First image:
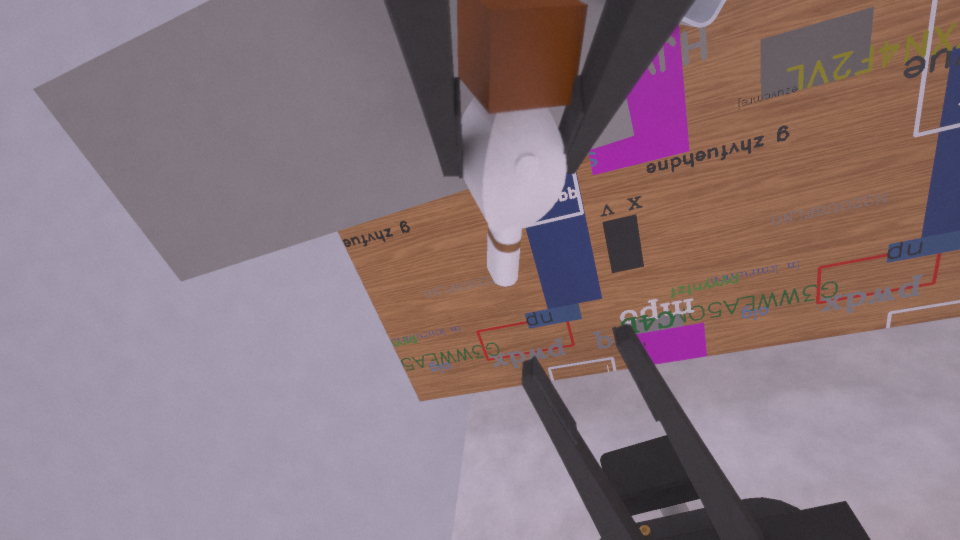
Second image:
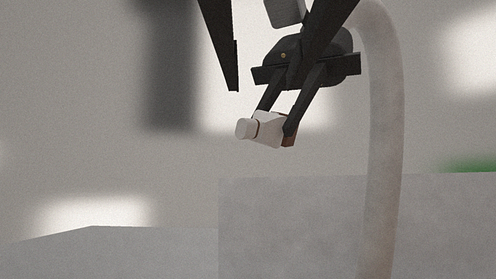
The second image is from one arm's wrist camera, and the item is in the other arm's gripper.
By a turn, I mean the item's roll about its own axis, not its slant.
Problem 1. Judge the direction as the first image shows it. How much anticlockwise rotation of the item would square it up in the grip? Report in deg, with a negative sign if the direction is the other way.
-15
